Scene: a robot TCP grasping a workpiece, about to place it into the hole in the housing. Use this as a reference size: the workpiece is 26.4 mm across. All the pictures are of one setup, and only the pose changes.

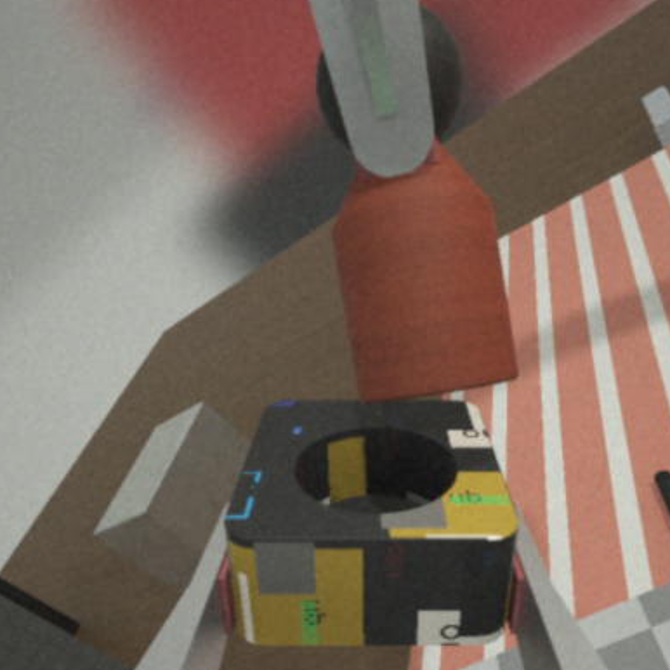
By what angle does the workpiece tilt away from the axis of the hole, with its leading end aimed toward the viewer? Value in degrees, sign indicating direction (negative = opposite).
+22.3

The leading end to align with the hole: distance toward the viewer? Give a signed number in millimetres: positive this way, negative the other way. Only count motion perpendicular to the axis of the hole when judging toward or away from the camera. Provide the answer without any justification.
-1

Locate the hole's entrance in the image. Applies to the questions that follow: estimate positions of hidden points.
(376, 465)

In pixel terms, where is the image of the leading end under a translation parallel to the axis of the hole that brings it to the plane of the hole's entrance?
(434, 469)

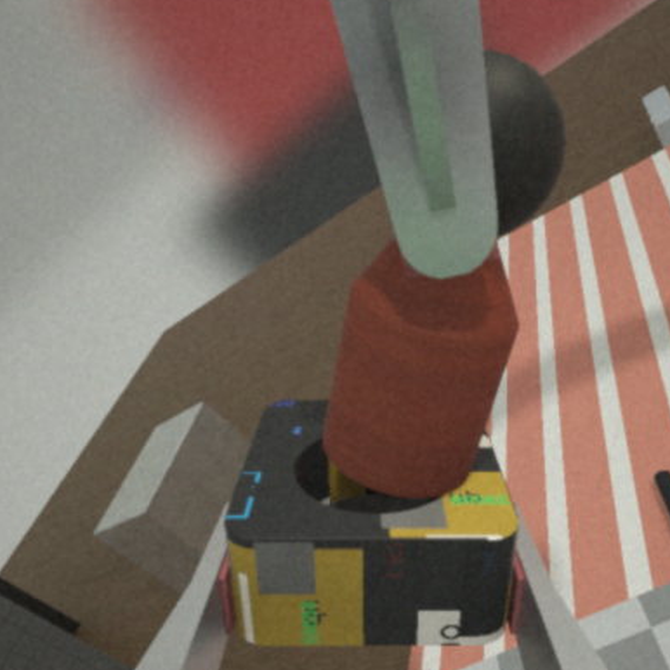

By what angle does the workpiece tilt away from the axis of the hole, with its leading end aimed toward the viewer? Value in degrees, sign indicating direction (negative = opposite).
-4.4

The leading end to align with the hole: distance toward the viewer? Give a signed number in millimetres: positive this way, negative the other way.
0

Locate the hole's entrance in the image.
(376, 465)

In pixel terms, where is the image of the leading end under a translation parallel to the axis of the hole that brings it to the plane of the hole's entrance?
(396, 465)

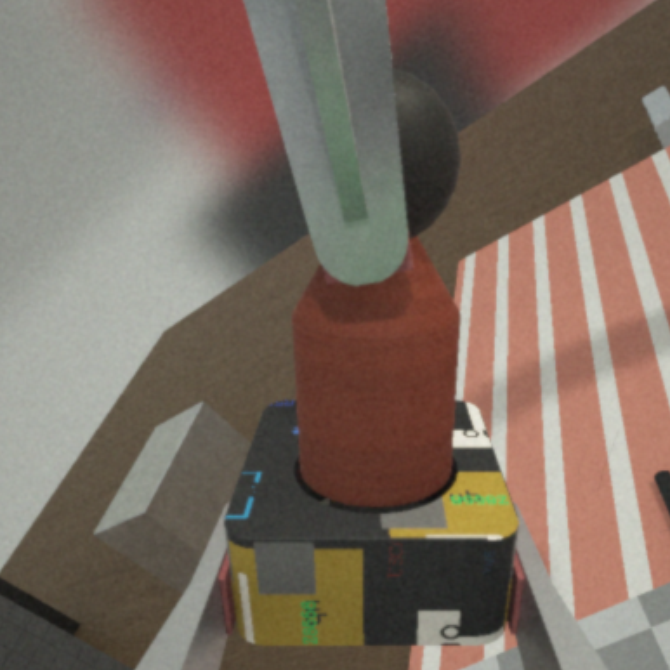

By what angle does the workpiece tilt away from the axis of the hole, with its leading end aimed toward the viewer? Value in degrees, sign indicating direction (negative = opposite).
+1.1

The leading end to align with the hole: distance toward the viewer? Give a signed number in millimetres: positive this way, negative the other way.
-1

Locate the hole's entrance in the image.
(376, 465)

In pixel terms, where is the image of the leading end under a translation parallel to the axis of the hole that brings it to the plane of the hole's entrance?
(375, 468)

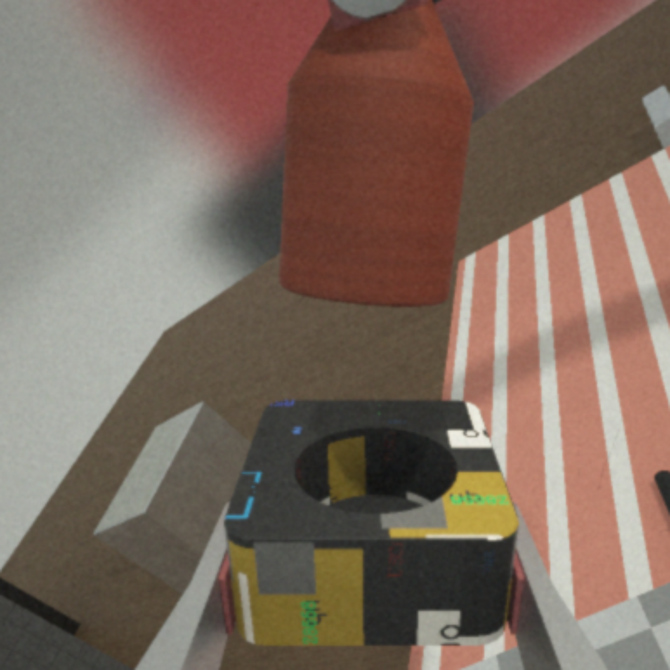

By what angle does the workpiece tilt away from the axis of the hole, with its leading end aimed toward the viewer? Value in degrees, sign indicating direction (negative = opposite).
+7.3

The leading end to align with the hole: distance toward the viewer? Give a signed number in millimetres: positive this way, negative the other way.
+1

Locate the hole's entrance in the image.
(376, 465)

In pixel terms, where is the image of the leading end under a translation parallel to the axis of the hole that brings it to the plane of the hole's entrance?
(364, 463)

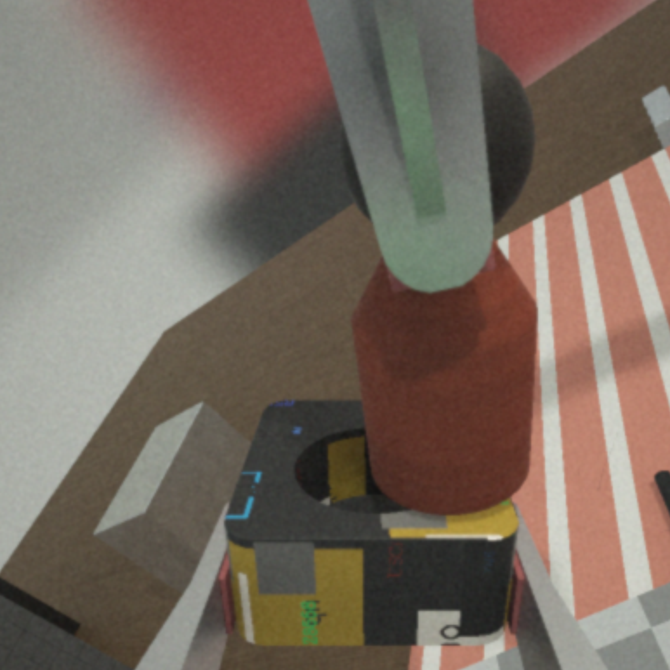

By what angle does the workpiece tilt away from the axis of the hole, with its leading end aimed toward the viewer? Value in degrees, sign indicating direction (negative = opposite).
-9.2

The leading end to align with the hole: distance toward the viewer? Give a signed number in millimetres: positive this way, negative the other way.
-4

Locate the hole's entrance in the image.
(376, 465)

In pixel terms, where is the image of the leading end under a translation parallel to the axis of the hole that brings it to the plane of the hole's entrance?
(447, 479)

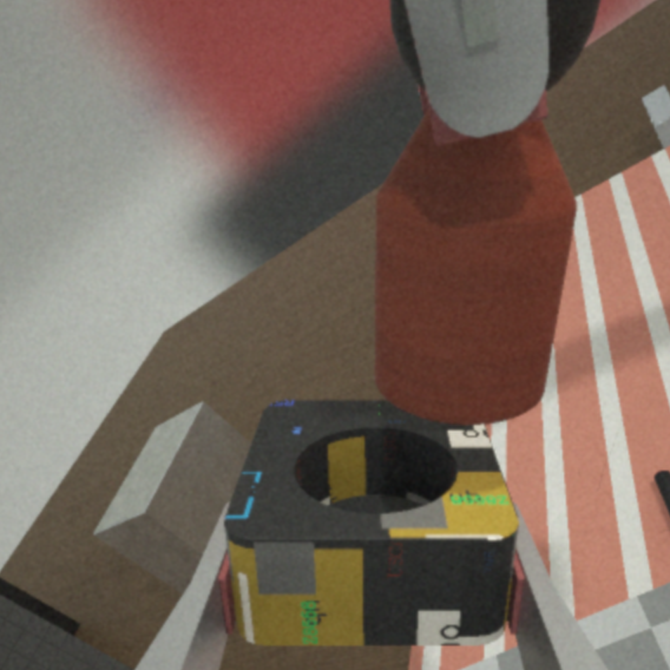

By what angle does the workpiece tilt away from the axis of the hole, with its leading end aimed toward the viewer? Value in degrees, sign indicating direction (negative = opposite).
-6.0

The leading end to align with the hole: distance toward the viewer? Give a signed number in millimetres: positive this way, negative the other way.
-4

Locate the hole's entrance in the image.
(376, 465)

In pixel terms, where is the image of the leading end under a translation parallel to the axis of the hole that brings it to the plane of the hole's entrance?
(451, 480)
